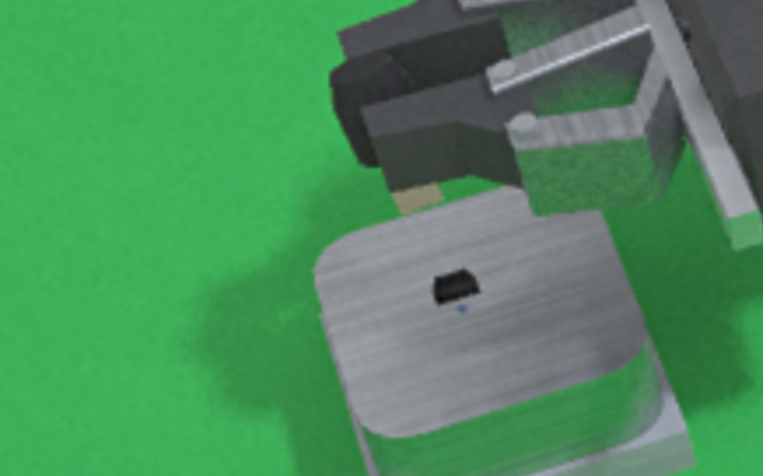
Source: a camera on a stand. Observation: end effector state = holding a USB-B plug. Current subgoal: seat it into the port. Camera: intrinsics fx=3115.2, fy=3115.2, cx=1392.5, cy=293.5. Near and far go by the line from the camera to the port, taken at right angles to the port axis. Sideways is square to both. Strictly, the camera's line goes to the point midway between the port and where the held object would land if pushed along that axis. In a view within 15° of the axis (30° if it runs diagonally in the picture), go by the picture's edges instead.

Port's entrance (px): x=454, y=286
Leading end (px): x=421, y=200
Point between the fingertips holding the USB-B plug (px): x=362, y=111
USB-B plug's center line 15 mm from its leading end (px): x=390, y=134
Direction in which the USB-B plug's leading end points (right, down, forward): [0.20, 0.80, 0.57]
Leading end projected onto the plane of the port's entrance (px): x=453, y=301
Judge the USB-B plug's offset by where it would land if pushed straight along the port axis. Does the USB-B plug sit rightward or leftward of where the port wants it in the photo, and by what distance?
Leftward, 1 mm
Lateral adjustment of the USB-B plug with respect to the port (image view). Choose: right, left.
Right
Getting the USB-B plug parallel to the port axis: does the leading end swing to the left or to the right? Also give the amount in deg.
Left, 6 degrees
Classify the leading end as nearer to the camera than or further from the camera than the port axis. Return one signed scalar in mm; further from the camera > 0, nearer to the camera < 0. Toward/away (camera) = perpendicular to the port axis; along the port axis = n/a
-4
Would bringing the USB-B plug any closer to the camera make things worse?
Yes
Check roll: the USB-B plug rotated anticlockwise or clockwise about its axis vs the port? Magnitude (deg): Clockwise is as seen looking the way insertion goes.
Unclear from this view: somewhere between 11 degrees clockwise and 18 degrees anticlockwise. I'd look again from closer, or from another side.
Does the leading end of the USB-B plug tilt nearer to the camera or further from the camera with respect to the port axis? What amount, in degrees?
Nearer, 15 degrees
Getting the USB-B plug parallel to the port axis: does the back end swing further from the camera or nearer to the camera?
Nearer
